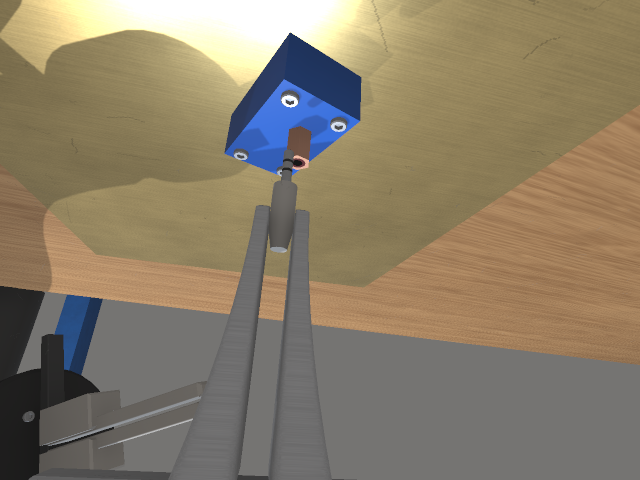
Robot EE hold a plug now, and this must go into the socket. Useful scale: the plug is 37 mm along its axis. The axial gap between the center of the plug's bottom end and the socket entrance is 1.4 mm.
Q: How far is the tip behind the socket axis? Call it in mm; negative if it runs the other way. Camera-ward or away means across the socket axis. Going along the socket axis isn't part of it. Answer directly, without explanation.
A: -8.8
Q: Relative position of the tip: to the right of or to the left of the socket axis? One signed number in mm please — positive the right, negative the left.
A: -3.3
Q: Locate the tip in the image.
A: (289, 151)
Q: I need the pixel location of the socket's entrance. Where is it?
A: (297, 162)
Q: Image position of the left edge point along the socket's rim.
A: (292, 162)
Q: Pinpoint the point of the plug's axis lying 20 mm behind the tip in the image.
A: (283, 202)
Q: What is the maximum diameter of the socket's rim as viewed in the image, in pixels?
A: 10
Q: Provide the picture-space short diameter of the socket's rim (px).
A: 6
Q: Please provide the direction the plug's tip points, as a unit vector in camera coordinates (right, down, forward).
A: [0.06, -0.93, 0.37]
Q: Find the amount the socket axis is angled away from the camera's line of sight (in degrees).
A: 57
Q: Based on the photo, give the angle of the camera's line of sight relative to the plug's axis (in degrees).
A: 55
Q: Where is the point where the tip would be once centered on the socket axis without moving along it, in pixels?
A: (296, 166)
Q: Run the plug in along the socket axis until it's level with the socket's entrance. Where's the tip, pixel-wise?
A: (289, 147)
